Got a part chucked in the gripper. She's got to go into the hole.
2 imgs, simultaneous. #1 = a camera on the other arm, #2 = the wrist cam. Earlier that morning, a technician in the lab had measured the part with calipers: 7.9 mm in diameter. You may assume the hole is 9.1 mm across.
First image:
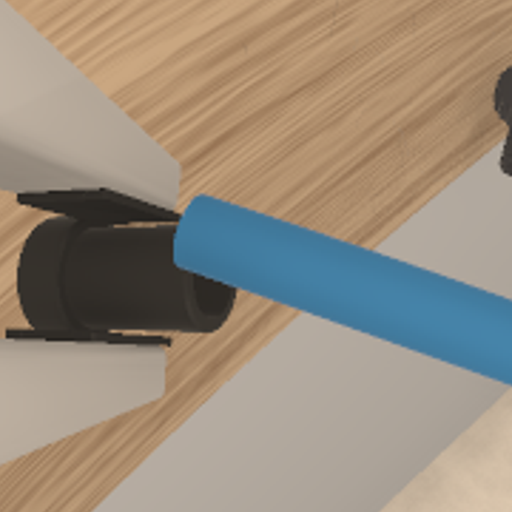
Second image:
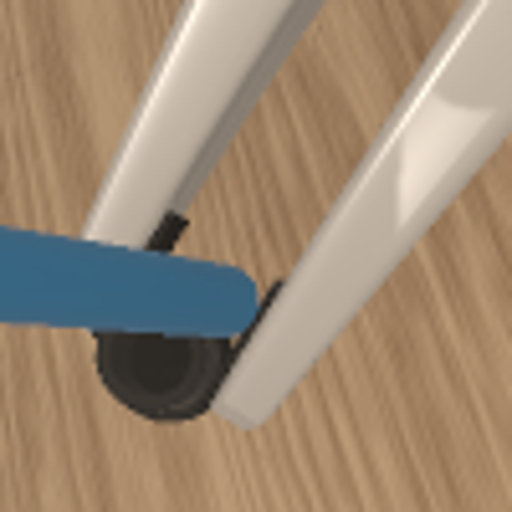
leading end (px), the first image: (191, 230)
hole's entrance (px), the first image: (214, 278)
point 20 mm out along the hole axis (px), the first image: (379, 282)
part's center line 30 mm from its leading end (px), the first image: (466, 326)
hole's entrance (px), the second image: (150, 355)
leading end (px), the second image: (225, 301)
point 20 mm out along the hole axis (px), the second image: (123, 349)
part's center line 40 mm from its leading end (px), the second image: (31, 278)
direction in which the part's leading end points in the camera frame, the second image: [0.29, -0.04, 0.96]
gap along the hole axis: 2 mm
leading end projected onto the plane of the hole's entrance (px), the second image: (226, 302)
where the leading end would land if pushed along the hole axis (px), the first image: (173, 231)
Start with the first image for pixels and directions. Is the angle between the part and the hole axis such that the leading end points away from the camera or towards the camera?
towards
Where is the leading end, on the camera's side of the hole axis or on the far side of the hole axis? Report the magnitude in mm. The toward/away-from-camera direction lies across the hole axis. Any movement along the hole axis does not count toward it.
camera's side, 9 mm
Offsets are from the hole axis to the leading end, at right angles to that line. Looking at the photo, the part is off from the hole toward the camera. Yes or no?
Yes
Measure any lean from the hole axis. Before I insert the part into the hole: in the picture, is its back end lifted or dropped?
Dropped
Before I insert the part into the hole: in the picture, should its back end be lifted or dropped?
Lifted
